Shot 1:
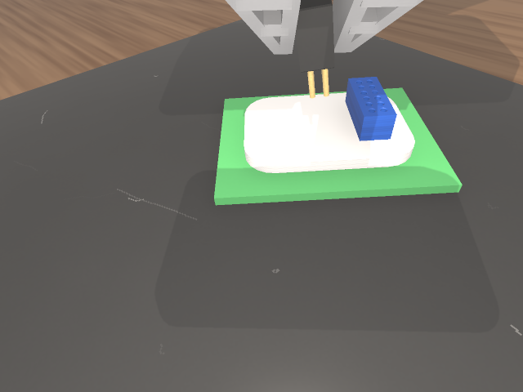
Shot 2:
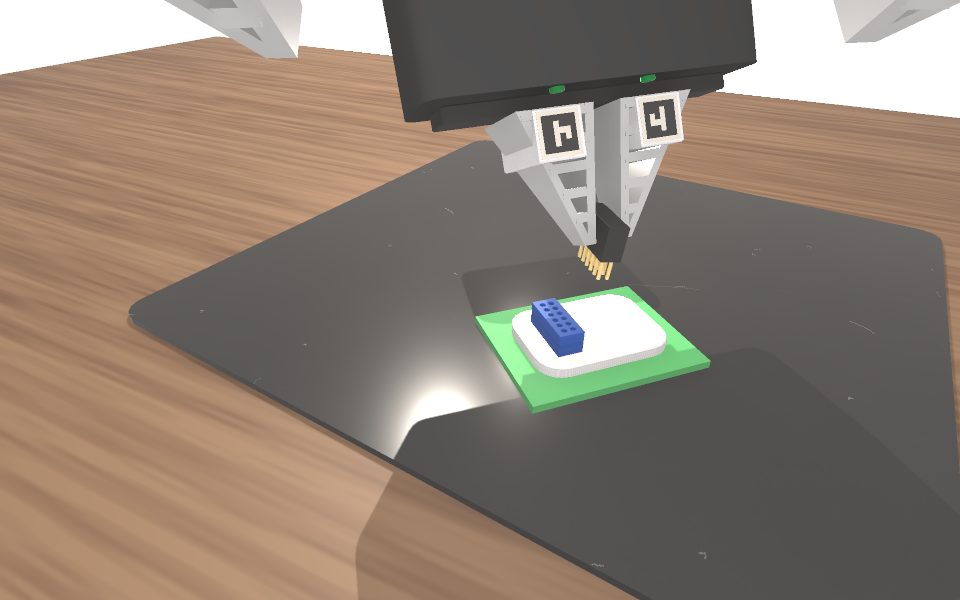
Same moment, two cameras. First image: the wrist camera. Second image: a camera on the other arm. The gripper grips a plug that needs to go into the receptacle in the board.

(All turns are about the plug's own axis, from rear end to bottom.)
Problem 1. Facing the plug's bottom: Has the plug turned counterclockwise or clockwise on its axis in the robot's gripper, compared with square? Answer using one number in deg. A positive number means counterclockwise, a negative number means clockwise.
6

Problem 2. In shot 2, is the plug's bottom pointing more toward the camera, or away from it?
away

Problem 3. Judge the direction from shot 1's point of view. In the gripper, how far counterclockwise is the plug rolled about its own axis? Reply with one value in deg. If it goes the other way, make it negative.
-6

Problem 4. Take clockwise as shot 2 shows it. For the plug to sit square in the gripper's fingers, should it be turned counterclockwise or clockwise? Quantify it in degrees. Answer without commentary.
counterclockwise, 6 degrees
